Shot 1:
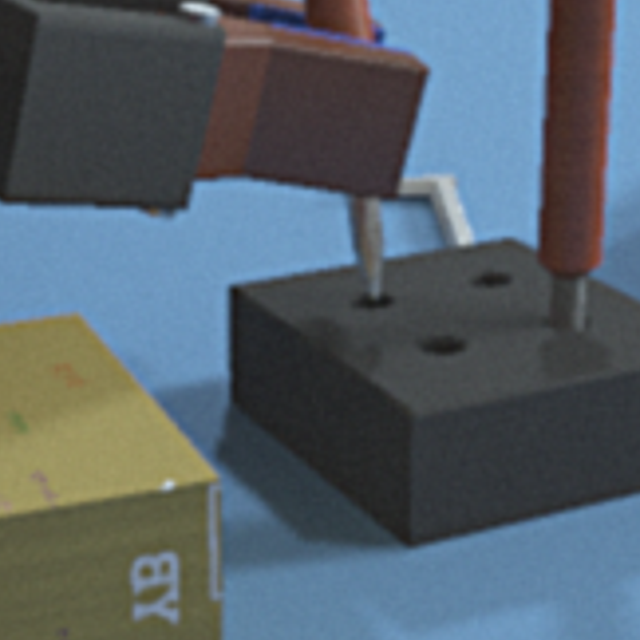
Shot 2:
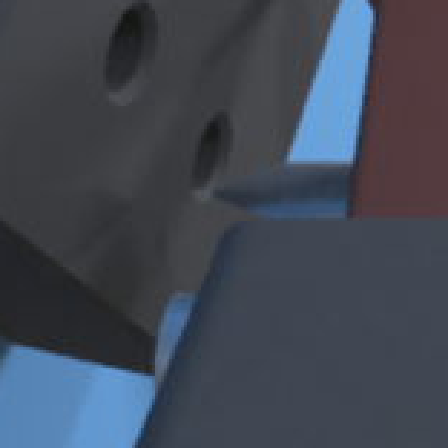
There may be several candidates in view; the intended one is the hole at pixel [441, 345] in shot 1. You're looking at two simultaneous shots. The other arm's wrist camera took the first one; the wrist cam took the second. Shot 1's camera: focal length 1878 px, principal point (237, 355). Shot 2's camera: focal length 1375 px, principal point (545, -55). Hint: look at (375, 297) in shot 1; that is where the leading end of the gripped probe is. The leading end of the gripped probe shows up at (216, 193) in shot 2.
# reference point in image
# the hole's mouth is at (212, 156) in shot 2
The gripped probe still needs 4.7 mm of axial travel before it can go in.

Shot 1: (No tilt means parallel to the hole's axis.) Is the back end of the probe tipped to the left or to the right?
left

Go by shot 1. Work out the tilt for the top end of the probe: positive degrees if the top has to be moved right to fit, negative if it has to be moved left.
+9°

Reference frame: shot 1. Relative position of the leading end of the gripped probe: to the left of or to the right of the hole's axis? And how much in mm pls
8.8 mm left

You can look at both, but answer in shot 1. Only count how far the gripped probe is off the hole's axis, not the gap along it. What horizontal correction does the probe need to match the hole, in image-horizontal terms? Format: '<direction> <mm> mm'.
right 8.8 mm

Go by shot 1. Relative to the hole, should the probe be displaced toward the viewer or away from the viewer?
Toward the viewer

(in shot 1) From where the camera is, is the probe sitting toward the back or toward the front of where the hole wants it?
back

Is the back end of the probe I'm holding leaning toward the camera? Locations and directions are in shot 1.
No.

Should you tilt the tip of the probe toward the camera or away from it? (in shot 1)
away
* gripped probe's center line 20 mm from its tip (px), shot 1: (355, 148)
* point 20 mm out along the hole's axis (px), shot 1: (445, 198)
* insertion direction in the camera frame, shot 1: [0.02, 0.93, 0.37]
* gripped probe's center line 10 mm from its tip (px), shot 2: (330, 194)
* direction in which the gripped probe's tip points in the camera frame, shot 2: [-0.88, 0.08, 0.46]
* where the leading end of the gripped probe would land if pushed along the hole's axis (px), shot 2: (155, 180)
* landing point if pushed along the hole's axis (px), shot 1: (375, 330)
